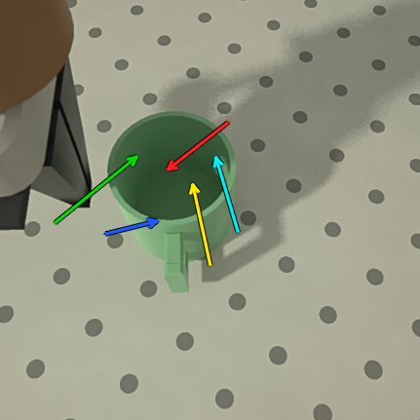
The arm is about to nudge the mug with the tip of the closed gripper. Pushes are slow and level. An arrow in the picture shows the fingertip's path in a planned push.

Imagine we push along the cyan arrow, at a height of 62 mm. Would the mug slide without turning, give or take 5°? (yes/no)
no
